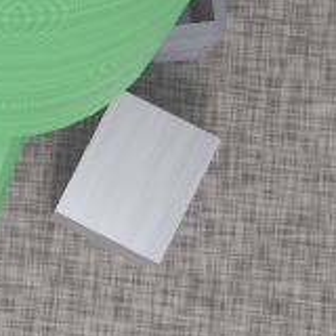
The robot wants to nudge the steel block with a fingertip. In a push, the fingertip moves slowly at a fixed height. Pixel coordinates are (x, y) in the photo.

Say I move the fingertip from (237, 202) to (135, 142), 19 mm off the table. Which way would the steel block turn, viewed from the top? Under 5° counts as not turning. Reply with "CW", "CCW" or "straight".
CCW
